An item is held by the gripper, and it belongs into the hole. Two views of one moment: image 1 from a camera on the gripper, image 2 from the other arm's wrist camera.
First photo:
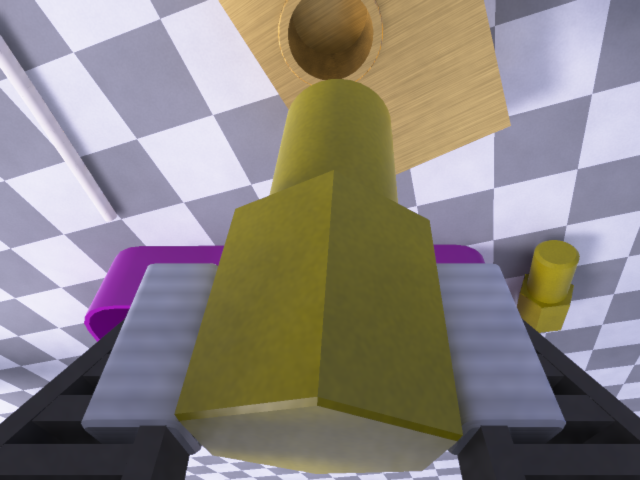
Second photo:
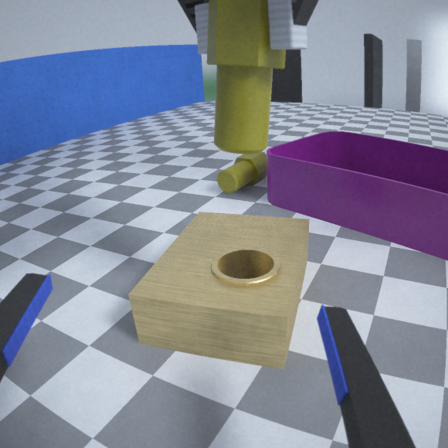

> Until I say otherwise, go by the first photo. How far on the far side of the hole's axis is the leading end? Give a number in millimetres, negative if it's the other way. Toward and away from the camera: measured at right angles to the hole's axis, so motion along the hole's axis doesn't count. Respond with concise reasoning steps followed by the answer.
The first photo: leading end at (338, 124), hole at (330, 37)
The second photo: leading end at (240, 148), hole at (245, 263)
Let g be the gap along the axis, d the offset away from the first photo's camera, and s the offset to the right in the first photo
s ≈ 1.0 mm
In the first photo it looks 16.1 mm out along the axis: 0.29 g + 0.96 d - 0.01 s = 16.1
In the second photo it looks 45.9 mm out along the axis: 0.86 g + 0.39 d + 0.32 s = 45.9
Solving: g = 52.6 mm, d = 0.9 mm
Answer: 0.9
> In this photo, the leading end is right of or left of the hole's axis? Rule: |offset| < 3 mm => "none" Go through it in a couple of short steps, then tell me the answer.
Leading end at (338, 124), hole at (330, 37)
Gap along the axis ≈ 52.7 mm
Pushed straight in, it lands at (333, 39)
Its miss has a component of 3.2 px right
Scale that way ≈ 3.28 px/mm
Offset = 3.2 / 3.28 = 1.0 mm
Answer: none
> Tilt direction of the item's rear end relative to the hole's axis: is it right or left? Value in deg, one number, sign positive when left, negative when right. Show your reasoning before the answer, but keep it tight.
Leading end at (338, 124)
50 mm back along its center line: (323, 349)
If it were straight, that would be at (350, 333)
The difference has a component of 28.2 px left
At about 8.18 px/mm, that's 28.2 / 8.18 = 3.4 mm
Its rear end leans asin(3.4 / 50) = 4° that way, so its leading end points right
Answer: 4
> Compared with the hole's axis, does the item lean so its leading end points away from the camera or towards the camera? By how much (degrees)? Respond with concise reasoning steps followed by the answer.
If it were straight, the item would be seen about 28° from end-on
It's seen about 33° from end-on
Its rear end leans 33 - 28 = 5° away from the camera, so its leading end points towards the camera
Answer: towards, 5°
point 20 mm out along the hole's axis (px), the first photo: (331, 62)
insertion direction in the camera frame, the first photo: [0.00, -0.72, 0.70]
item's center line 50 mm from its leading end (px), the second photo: (246, 24)
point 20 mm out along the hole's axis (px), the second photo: (244, 223)
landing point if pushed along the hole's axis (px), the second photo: (244, 262)
